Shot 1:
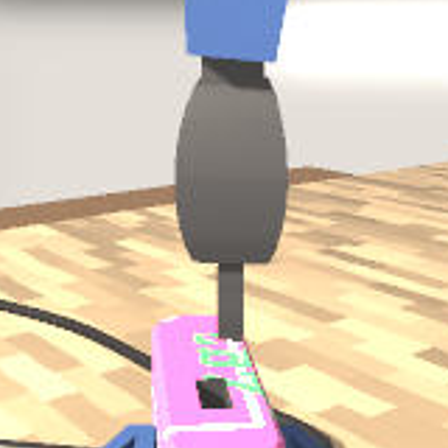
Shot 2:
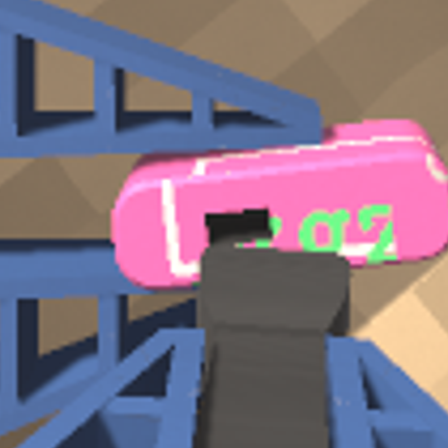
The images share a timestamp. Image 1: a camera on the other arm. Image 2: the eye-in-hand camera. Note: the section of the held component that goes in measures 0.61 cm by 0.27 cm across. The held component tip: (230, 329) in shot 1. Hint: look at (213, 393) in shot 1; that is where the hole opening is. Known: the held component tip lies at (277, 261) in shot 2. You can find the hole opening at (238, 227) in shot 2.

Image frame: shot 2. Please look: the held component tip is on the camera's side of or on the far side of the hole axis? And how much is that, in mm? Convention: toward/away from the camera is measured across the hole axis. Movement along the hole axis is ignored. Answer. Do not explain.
2 mm to the far side
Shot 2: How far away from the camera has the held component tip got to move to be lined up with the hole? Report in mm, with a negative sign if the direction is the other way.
-2
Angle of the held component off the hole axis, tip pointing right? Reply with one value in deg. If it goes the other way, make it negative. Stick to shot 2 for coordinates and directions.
1
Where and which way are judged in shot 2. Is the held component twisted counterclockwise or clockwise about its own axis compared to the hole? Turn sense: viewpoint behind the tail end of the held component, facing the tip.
clockwise
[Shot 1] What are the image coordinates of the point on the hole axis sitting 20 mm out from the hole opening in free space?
(214, 197)
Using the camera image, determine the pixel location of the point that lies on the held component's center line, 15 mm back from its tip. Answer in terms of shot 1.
(232, 189)
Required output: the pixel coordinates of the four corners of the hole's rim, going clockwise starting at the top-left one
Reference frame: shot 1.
(194, 379), (225, 377), (234, 408), (201, 409)
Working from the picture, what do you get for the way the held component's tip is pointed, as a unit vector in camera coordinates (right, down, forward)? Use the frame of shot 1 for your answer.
[-0.01, 1.00, 0.05]
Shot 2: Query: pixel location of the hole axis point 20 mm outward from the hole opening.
(230, 296)
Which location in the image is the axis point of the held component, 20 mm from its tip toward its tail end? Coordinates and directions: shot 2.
(271, 343)
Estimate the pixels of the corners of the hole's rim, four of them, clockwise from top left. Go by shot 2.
(204, 214), (269, 207), (273, 239), (208, 247)
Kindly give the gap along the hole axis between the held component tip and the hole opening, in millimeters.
5
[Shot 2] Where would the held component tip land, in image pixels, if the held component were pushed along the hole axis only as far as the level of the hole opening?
(277, 245)
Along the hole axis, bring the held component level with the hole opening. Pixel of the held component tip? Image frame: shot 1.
(230, 376)
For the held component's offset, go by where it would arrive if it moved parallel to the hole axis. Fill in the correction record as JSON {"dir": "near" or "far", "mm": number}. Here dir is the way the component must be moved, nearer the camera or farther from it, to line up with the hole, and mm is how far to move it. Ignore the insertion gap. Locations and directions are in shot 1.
{"dir": "near", "mm": 4}
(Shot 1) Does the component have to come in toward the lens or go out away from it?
in
